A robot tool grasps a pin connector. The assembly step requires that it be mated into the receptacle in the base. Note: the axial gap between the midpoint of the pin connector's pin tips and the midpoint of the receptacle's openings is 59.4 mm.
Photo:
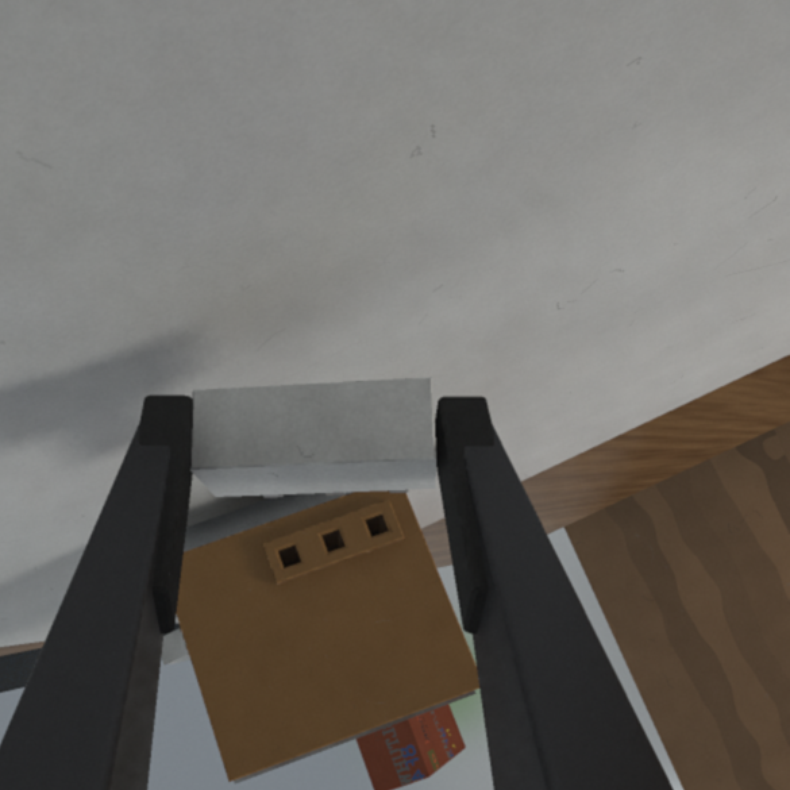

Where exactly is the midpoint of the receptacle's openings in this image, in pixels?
(333, 540)
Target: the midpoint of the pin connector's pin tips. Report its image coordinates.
(335, 486)
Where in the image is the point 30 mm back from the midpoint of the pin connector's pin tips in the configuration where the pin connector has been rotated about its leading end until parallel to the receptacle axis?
(338, 435)
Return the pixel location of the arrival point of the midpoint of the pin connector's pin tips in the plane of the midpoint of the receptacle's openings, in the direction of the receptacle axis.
(332, 547)
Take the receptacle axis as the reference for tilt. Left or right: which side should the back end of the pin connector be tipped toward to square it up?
Right
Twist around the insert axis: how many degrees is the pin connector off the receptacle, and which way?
20°, clockwise
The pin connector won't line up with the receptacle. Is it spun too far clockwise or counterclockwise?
It's spun 20° too far clockwise.
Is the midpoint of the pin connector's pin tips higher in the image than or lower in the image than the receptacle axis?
lower
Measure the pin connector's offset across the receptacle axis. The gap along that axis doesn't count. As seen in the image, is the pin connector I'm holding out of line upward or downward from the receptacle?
downward
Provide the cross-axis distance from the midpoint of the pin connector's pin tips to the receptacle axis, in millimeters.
2.0 mm
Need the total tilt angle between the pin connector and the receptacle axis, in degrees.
7 degrees
